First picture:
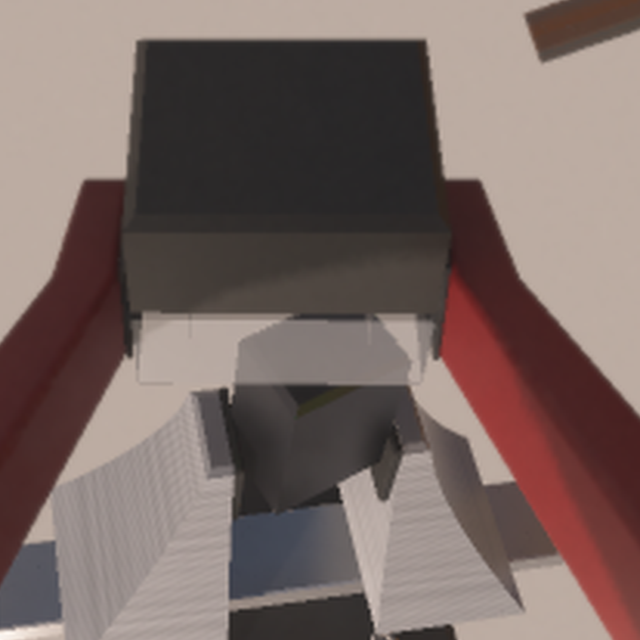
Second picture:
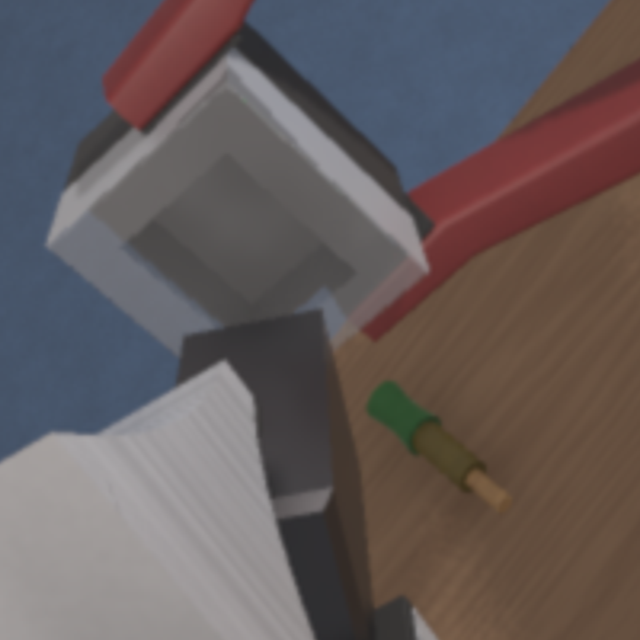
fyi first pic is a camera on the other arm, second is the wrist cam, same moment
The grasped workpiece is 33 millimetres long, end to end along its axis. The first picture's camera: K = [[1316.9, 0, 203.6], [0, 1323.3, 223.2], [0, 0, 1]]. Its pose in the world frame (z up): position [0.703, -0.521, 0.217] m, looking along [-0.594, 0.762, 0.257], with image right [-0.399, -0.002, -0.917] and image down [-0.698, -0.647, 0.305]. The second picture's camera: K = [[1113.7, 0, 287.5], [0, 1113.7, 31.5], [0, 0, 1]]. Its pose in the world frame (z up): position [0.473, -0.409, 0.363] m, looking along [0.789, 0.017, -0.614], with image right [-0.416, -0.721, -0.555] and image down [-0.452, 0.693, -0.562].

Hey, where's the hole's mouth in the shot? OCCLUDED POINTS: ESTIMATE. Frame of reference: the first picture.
[277, 288]
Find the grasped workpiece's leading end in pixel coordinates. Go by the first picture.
[326, 346]
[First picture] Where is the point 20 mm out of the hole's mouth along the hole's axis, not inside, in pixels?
[275, 364]
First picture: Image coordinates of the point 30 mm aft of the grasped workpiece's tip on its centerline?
[306, 444]
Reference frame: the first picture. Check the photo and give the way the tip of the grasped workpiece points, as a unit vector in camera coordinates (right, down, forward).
[0.05, -0.64, -0.77]
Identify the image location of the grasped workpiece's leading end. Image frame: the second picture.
[273, 396]
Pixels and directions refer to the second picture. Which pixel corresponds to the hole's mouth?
[240, 261]
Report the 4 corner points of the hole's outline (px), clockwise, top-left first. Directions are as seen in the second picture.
[120, 248], [226, 152], [358, 273], [253, 362]
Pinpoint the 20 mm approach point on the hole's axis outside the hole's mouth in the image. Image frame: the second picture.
[241, 350]
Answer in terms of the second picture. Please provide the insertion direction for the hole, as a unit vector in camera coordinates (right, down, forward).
[-0.05, -0.32, 0.94]
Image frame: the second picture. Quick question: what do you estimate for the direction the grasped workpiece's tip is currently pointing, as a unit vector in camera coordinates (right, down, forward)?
[0.00, -0.27, 0.96]
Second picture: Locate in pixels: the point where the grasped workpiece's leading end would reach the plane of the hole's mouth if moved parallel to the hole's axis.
[269, 309]
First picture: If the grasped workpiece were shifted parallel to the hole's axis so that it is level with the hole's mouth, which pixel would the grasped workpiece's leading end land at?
[333, 274]
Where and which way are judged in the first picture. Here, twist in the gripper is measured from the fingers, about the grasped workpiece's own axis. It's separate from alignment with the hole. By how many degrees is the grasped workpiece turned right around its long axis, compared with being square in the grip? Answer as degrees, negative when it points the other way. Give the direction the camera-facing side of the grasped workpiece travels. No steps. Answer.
21
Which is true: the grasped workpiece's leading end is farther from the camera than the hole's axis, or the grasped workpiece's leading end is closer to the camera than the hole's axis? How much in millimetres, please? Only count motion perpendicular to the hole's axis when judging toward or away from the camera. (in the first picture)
farther, 3.1 mm
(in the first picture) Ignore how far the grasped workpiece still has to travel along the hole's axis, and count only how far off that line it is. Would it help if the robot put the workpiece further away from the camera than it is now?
No
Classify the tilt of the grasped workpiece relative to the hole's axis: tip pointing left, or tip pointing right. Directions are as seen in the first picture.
right
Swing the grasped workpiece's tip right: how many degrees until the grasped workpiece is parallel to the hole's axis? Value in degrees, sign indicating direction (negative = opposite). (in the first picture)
-4
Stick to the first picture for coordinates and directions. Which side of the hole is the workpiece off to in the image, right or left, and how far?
Right, 7.9 mm
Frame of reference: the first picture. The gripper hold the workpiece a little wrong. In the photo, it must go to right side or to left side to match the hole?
Left side
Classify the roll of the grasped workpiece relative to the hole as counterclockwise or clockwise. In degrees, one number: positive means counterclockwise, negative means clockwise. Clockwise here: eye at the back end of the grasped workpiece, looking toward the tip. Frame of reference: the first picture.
-31
